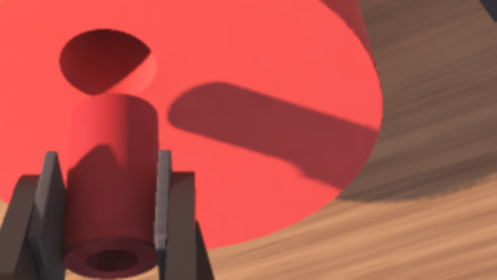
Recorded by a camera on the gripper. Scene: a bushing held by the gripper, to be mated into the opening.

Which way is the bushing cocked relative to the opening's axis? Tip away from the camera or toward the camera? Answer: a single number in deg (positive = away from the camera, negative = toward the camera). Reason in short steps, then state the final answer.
If it were straight, the bushing would be seen about 48° from end-on
It's seen about 56° from end-on
Its back end leans 56 - 48 = 8° away from the camera, so its tip points toward the camera
Answer: -8

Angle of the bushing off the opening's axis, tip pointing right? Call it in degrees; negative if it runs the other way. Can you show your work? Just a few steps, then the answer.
Tip at (114, 118)
20 mm back along its center line: (113, 216)
If it were straight, that would be at (103, 207)
The difference has a component of 10.6 px right
At about 5.87 px/mm, that's 10.6 / 5.87 = 1.8 mm
Its back end leans asin(1.8 / 20) = 5° that way, so its tip points left
Answer: -5

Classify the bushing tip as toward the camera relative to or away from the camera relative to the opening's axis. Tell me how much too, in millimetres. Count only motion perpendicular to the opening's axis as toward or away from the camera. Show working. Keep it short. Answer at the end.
Tip at (114, 118), opening at (108, 65)
Gap along the axis ≈ 9.1 mm
Pushed straight in, it lands at (118, 84)
Its miss has a component of 18.0 px away from the camera
Scale that way ≈ 3.57 px/mm
Offset = 18.0 / 3.57 = 5.0 mm
Answer: 5.0 mm away

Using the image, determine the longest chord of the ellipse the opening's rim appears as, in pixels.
98

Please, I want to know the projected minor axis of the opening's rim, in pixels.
70

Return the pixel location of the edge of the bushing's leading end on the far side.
(110, 141)

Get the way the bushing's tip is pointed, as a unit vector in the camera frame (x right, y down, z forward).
[-0.08, -0.73, 0.67]

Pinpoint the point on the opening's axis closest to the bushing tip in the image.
(103, 99)
